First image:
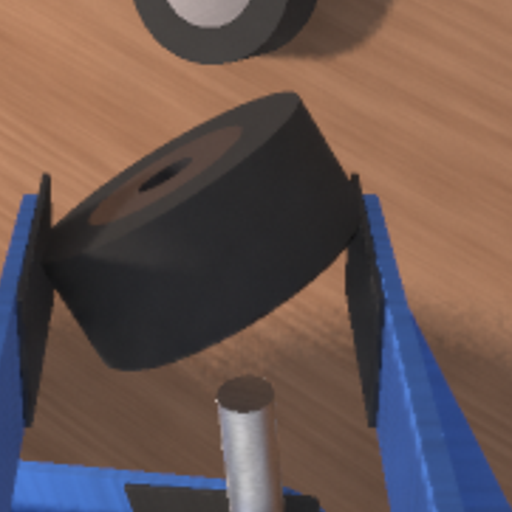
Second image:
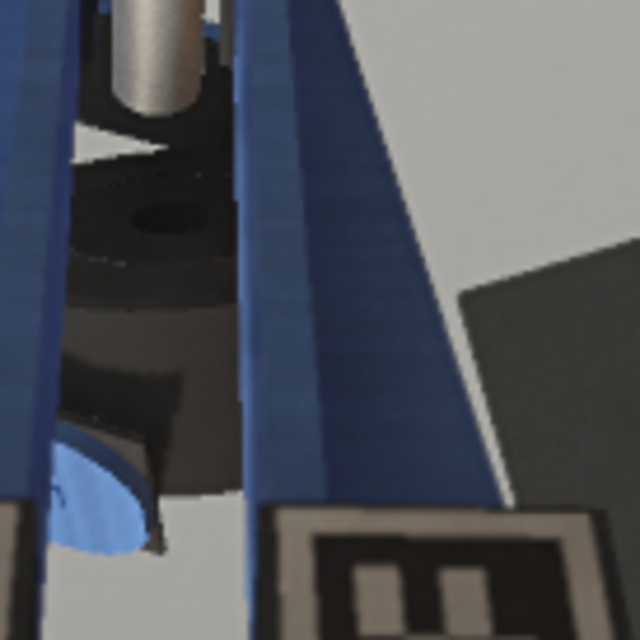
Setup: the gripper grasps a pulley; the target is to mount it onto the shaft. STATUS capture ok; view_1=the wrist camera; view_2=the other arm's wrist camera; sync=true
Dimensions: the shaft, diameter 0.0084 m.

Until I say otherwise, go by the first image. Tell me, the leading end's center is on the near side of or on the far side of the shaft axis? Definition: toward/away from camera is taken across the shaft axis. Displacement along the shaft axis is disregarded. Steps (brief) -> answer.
The first image: leading end at (233, 283), shaft at (245, 394)
The second image: leading end at (174, 217), shaft at (156, 81)
Let g be the gap along the axis, d the offset away from the first image's camera, and s the offset to the right in the first image
s ≈ 0.0 mm
In the first image it looks 15.4 mm out along the axis: 0.76 g + 0.64 d = 15.4
In the second image it looks 2.1 mm across the axis (right is positive): 0.91 d + 0.4 s = 2.1
Solving: g = 18.3 mm, d = 2.3 mm
Final answer: far side
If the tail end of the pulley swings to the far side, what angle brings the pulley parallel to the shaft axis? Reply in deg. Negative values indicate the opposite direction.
-18
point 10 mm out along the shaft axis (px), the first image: (239, 339)
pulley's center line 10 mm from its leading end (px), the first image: (196, 224)
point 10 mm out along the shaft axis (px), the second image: (155, 152)
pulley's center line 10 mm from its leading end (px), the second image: (181, 315)
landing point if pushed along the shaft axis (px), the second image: (178, 88)
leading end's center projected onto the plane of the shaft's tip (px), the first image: (244, 384)
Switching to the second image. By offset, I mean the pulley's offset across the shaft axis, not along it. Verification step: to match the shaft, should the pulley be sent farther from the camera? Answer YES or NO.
YES
